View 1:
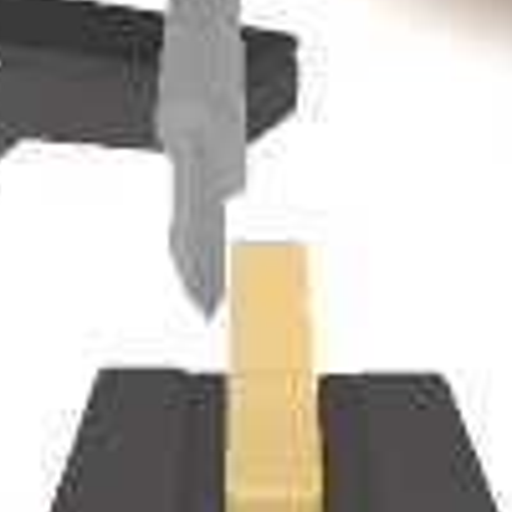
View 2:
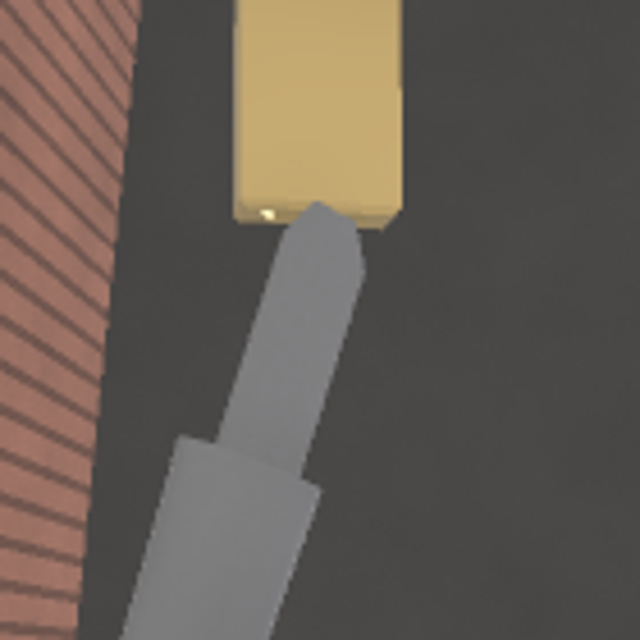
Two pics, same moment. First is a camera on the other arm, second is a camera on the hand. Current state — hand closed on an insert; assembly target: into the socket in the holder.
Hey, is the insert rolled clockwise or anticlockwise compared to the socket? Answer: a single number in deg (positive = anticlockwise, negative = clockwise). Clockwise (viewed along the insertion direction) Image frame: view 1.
-30
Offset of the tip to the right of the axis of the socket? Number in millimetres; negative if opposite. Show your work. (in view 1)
Tip at [200, 305], socket at [265, 304]
Gap along the axis ≈ 0.5 mm
Pushed straight in, it lands at [200, 309]
Its miss has a component of 64.9 px to the left
Scale that way ≈ 17.8 px/mm
Offset = 64.9 / 17.8 = 3.6 mm
Final answer: -3.6
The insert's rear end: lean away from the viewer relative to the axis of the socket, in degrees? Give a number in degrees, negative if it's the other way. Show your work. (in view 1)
Tip at [200, 305]
20 mm back along its center line: [203, 92]
If it were straight, that would be at [206, 166]
The difference has a component of 78.4 px toward the viewer
At about 13.98 px/mm, that's 78.4 / 13.98 = 5.6 mm
Its rear end leans asin(5.6 / 20) = 16° that way, so its tip points away from the viewer
Final answer: -16
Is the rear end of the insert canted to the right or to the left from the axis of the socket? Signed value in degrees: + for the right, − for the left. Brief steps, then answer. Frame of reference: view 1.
Tip at [200, 305]
20 mm back along its center line: [203, 92]
If it were straight, that would be at [206, 166]
The difference has a component of 2.7 px to the left
At about 15.22 px/mm, that's 2.7 / 15.22 = 0.2 mm
Its rear end leans asin(0.2 / 20) = 1° that way, so its tip points to the right
Final answer: -1
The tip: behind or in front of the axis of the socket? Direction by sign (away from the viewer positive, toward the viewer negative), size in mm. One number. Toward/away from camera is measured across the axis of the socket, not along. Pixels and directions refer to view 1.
+0.4
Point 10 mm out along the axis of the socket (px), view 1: [263, 228]
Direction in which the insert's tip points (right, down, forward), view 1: [-0.01, 0.79, -0.62]
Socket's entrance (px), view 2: [315, 218]
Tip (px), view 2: [332, 211]
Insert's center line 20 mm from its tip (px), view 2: [214, 580]
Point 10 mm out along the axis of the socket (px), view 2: [312, 401]
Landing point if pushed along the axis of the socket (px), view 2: [332, 202]
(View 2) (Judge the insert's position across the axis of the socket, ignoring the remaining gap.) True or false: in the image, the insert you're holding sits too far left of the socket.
False
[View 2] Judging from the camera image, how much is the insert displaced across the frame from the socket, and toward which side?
0.9 mm toward the right
